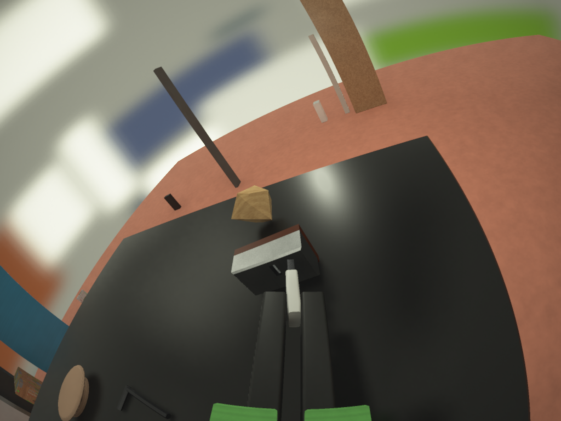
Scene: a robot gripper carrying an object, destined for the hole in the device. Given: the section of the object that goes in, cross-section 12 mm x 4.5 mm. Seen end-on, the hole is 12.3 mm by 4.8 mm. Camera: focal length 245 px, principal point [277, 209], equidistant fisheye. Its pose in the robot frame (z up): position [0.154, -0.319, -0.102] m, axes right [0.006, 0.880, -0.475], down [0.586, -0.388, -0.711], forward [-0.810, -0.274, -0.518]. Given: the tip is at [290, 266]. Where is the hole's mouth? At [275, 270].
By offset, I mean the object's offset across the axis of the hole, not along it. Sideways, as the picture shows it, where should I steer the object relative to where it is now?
Further left
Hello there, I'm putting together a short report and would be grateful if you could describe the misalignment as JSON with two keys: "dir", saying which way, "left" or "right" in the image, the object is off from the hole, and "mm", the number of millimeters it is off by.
{"dir": "right", "mm": 10.2}
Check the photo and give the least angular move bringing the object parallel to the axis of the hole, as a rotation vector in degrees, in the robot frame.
[0, 7, -4]
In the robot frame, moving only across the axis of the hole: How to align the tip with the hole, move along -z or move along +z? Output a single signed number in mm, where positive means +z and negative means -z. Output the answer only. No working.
-4.9
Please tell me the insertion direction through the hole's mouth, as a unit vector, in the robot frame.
[-1.00, 0.00, 0.00]
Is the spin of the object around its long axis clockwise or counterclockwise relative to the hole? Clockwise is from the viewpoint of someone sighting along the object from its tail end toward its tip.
clockwise
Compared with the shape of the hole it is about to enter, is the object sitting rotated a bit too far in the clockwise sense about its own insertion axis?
Yes
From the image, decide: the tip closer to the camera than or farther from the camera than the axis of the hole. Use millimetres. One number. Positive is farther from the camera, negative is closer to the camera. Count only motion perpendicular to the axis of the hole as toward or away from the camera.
-10.5
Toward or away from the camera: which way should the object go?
Away from the camera
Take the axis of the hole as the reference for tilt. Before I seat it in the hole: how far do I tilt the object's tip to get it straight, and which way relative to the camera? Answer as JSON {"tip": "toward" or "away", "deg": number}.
{"tip": "toward", "deg": 8}
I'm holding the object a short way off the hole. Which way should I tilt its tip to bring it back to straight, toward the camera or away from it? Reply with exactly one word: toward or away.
toward
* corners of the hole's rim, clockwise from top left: [268, 266], [274, 264], [282, 274], [276, 276]
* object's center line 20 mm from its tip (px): [292, 287]
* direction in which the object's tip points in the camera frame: [-0.01, -0.47, 0.88]
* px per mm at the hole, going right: 1.4
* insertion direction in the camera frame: [-0.01, -0.59, 0.81]
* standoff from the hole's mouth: 5.4 mm
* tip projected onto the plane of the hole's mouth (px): [290, 260]
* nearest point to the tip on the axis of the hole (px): [275, 276]
